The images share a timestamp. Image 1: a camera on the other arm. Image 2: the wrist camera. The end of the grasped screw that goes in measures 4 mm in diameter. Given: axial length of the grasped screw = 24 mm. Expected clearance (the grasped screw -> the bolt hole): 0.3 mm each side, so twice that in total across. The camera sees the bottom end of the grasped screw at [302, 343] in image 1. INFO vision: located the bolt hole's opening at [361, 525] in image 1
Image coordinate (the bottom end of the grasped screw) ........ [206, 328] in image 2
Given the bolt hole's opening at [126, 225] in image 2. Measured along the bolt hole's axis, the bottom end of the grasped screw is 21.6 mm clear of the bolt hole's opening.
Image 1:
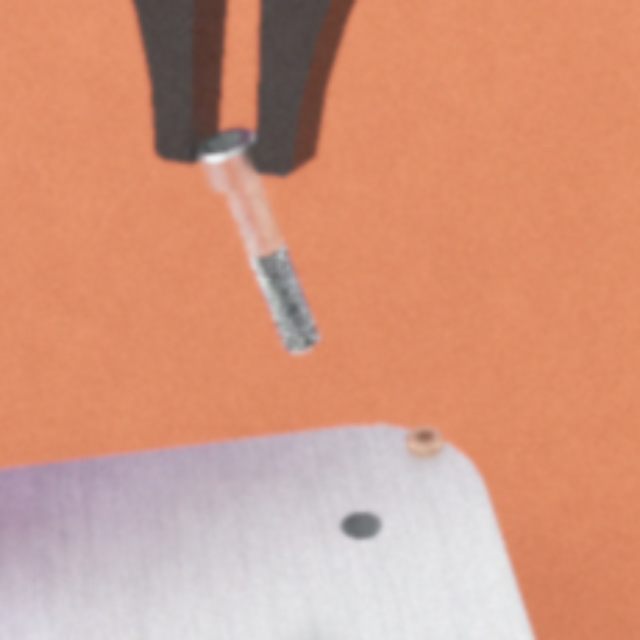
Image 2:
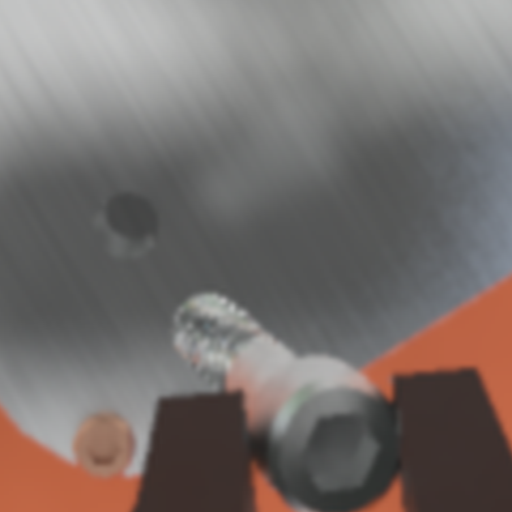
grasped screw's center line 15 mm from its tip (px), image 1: [255, 220]
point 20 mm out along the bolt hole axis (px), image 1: [355, 377]
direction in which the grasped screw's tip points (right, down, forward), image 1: [0.31, 0.81, 0.50]
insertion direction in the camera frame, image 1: [0.04, 0.81, 0.59]
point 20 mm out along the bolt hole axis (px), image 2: [96, 296]
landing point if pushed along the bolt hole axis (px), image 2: [218, 246]
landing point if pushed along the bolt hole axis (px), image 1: [311, 503]
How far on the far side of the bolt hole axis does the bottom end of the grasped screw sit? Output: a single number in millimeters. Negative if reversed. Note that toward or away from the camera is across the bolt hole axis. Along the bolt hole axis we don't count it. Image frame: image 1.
4.0
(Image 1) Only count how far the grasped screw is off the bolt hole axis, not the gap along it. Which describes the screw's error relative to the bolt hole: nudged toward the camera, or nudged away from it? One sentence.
It's nudged away from the camera.
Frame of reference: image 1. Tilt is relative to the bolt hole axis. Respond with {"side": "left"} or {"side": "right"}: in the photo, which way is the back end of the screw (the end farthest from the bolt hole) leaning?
{"side": "left"}
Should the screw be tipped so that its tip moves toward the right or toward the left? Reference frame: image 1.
Its tip should move toward the left.
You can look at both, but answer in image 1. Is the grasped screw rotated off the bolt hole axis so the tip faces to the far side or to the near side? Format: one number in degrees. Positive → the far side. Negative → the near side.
-5
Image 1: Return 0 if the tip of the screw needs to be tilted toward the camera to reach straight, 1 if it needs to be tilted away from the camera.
1
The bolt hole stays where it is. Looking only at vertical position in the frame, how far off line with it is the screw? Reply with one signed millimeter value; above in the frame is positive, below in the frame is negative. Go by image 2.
-1.4 mm
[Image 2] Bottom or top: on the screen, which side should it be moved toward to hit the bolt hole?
top
